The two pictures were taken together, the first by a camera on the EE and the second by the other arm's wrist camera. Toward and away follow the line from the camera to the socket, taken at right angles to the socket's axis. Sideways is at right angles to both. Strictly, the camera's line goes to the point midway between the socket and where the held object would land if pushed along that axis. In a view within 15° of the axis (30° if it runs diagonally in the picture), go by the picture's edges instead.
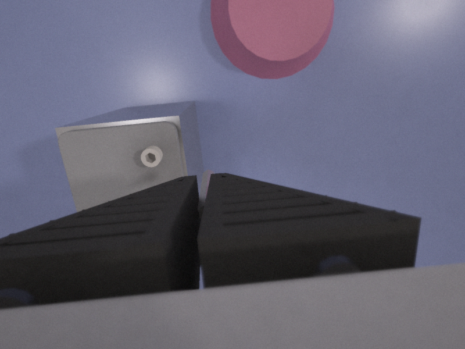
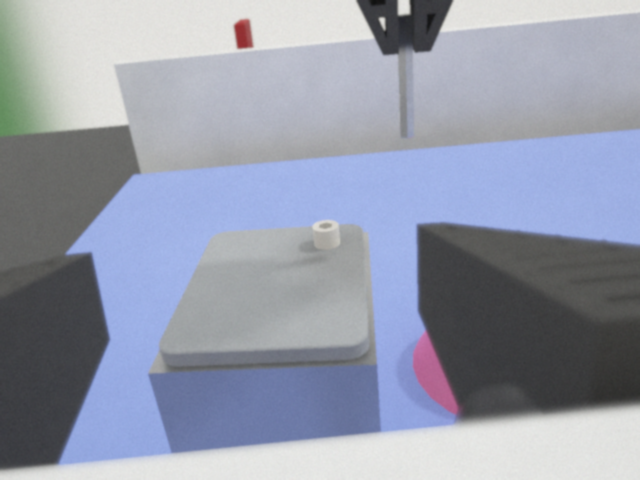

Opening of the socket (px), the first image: (150, 158)
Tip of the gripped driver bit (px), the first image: (208, 175)
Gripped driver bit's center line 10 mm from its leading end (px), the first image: (208, 183)
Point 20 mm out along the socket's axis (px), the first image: (140, 170)
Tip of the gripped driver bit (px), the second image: (407, 136)
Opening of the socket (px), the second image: (325, 225)
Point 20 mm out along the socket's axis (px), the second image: (320, 169)
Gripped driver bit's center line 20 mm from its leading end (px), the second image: (405, 68)
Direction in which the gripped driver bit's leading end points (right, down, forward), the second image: [0.10, 0.89, 0.45]
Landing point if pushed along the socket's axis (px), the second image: (408, 223)
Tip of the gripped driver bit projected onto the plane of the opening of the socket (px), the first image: (210, 156)
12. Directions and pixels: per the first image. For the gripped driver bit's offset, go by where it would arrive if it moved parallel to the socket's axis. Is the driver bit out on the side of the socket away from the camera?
No
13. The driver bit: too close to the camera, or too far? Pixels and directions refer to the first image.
Too close
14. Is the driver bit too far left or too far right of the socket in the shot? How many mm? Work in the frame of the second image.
Right, 27.4 mm
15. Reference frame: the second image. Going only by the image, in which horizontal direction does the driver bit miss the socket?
Rightward
